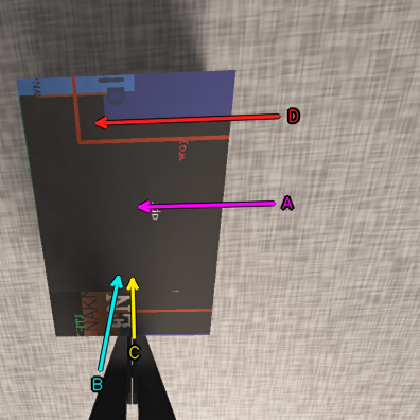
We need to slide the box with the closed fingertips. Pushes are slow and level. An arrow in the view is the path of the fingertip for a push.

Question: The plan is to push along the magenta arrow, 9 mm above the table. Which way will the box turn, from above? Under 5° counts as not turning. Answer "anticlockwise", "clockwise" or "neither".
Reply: neither
